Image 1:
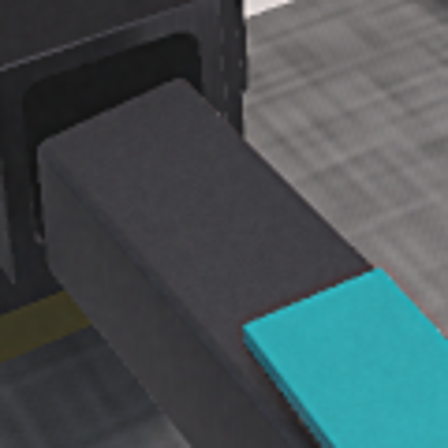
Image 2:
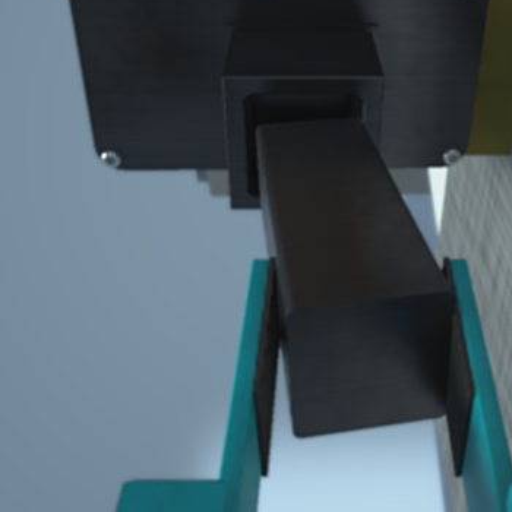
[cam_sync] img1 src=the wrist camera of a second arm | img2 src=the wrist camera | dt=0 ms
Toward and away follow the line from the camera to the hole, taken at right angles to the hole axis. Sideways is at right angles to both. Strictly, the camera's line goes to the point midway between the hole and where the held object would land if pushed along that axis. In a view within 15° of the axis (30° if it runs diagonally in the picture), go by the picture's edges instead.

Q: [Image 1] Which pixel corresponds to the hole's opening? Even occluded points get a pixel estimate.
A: [117, 138]

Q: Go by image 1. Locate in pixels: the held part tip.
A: [117, 173]

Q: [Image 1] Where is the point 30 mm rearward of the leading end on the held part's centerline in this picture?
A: [213, 281]

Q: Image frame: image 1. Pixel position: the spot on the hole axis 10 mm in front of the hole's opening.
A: [142, 168]

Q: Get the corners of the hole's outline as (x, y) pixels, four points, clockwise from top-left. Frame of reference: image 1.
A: [21, 89], [194, 29], [206, 183], [39, 249]

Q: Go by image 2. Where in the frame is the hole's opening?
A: [303, 147]

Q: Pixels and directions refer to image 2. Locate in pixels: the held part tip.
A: [311, 169]

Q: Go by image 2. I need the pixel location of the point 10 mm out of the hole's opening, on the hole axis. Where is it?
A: [304, 166]

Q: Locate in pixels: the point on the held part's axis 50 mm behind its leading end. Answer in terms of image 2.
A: [343, 274]

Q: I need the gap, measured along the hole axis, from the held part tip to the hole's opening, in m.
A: 0.0065 m

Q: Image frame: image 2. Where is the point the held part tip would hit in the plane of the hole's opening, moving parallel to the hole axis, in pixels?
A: [310, 157]

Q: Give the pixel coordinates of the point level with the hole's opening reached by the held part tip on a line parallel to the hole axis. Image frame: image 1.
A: [101, 154]

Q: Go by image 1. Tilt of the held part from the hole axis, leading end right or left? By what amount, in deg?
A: Left, 2°

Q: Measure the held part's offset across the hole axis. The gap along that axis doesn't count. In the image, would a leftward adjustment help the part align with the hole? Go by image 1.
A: No

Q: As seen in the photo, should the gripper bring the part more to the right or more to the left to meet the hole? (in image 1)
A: It should bring it more to the right.

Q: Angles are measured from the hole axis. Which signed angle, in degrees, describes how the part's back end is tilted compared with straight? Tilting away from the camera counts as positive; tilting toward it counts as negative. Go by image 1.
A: +8°

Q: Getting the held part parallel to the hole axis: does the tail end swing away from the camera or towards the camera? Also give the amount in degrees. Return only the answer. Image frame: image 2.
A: Away, 5°

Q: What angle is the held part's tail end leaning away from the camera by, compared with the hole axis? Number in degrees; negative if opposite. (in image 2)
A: -5
